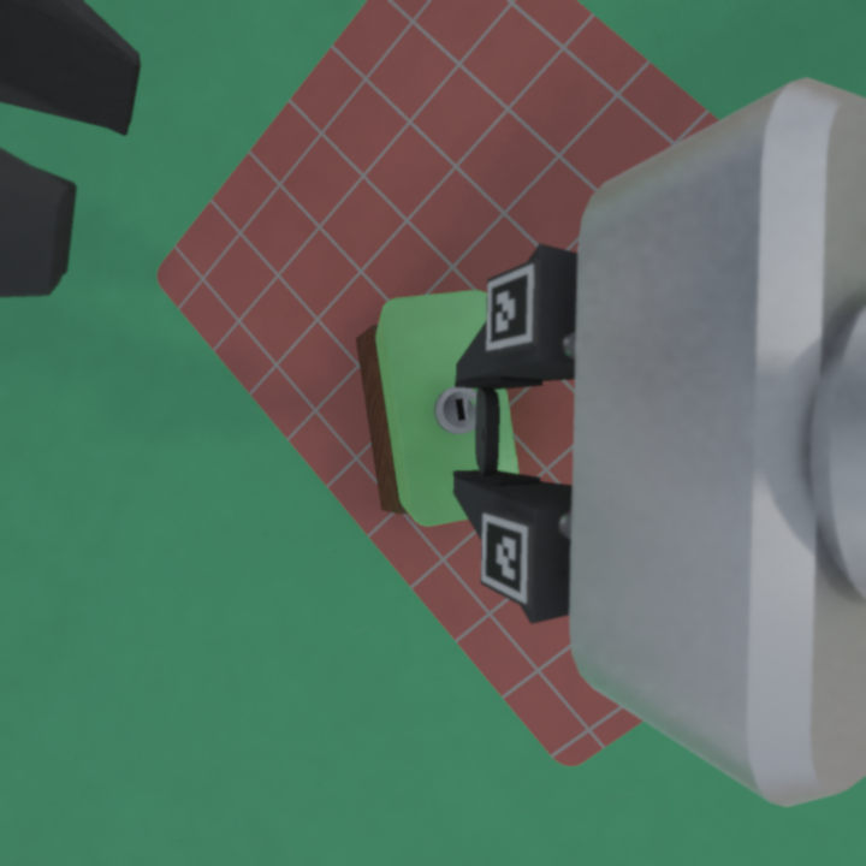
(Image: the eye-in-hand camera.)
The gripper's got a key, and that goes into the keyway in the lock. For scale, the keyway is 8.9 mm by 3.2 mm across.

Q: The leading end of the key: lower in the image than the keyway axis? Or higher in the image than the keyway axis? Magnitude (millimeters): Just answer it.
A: Lower, 0.6 mm
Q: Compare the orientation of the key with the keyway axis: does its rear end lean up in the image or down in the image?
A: Down
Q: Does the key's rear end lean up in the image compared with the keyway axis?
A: No
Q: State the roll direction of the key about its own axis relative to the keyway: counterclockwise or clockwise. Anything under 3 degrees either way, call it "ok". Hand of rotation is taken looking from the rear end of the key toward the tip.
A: Clockwise
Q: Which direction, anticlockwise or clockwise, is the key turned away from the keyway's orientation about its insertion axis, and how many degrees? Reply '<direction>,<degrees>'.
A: clockwise,8
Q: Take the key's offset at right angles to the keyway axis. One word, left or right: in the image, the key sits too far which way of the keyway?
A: right
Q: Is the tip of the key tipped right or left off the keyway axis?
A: Right
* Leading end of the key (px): (471, 408)
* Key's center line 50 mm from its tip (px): (490, 434)
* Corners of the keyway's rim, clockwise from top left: (455, 399), (462, 398), (465, 419), (458, 421)
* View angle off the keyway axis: 14 degrees
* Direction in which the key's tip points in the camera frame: [-0.02, -0.18, 0.98]
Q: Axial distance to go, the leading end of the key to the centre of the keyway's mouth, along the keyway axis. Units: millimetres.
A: Hard to tell when looking along the axis: roughly 4 to 24 mm. A side view would settle it.
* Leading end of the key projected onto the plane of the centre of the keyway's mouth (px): (463, 411)
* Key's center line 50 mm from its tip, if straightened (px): (516, 395)
